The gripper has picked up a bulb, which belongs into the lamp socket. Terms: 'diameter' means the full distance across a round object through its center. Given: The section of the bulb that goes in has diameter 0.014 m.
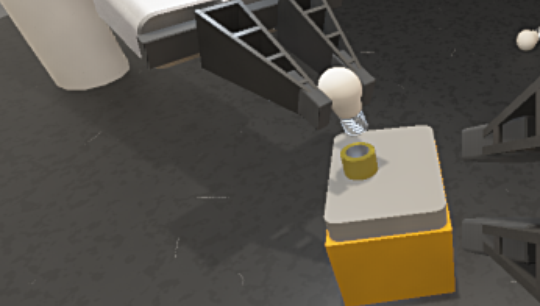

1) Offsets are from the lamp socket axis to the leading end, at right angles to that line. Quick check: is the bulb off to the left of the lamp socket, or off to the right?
It's off to the right.

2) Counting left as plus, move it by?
2.3 mm

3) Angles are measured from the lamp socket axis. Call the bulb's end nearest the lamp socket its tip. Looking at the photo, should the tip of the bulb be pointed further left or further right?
It should be pointed further left.

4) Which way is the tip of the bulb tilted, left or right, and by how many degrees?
Right, 9 degrees

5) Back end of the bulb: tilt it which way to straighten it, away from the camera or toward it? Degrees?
Away from the camera, 6°

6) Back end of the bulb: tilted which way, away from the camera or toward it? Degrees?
Toward the camera, 6°

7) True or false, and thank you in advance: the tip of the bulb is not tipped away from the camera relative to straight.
False

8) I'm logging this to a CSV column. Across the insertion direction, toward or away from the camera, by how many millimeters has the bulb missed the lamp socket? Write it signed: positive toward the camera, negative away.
2.9

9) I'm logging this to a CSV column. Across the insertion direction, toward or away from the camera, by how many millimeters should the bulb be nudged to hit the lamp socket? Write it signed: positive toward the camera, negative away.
-2.9
